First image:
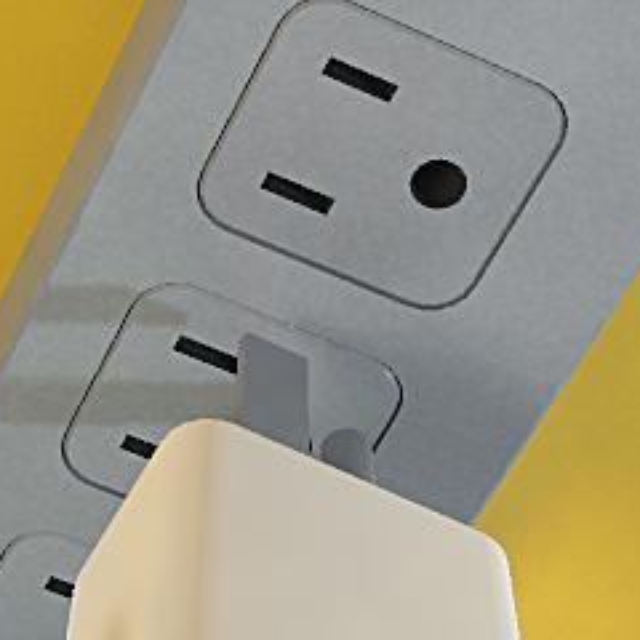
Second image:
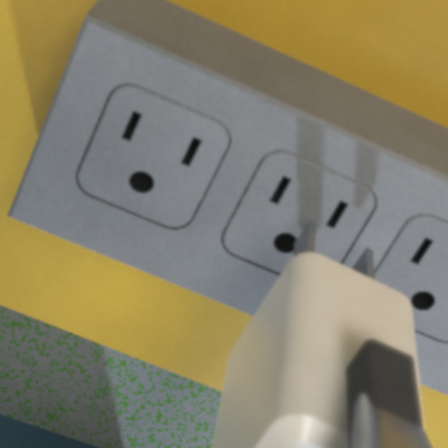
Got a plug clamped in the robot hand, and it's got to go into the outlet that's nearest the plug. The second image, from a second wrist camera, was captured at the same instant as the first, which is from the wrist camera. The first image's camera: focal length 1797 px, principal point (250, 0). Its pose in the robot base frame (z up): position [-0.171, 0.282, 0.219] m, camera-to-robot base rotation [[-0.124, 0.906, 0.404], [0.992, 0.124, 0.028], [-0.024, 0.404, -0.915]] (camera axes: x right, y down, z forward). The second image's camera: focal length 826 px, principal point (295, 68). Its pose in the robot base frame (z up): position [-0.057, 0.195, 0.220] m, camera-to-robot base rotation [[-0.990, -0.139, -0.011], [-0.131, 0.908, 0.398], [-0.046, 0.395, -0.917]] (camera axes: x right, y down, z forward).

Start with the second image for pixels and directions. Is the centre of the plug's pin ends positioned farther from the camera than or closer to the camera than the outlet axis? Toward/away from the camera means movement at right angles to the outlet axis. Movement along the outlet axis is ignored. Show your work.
The second image: leading end at (321, 263), outlet at (297, 221)
The first image: leading end at (290, 420), outlet at (230, 424)
Let g be the gap along the axis, d the offset away from the second image's camera, and s the offset to the right in the second image
s ≈ 5.2 mm
In the second image it looks 7.9 mm out along the axis: 0.56 g + 0.83 d - 0.02 s = 7.9
In the first image it looks 5.5 mm across the axis (right is positive): 1.0 d - 0.02 s = 5.5
Solving: g = 6.0 mm, d = 5.6 mm
So: farther
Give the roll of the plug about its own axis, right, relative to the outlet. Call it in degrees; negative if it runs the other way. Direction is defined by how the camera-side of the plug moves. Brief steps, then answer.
Across its leading end, its midline runs from (290, 248) to (352, 278)
Matched to the outlet, that would run from (289, 250) to (353, 277)
So it's rolled about 3° right
So: 3
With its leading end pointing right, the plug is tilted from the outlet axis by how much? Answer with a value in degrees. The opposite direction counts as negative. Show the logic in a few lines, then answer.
Leading end at (321, 263)
30 mm back along its center line: (316, 373)
If it were straight, that would be at (318, 374)
The difference has a component of 2.3 px left
At about 6.0 px/mm, that's 2.3 / 6.0 = 0.4 mm
Its tail end leans asin(0.4 / 30) = 1° that way, so its leading end points right
So: 1
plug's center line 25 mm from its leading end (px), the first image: (289, 619)
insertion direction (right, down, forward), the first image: [0.02, -0.40, 0.91]
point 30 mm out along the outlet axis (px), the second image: (290, 320)
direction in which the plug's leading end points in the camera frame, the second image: [0.06, -0.40, 0.92]
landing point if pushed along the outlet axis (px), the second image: (322, 246)
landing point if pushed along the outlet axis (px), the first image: (290, 381)
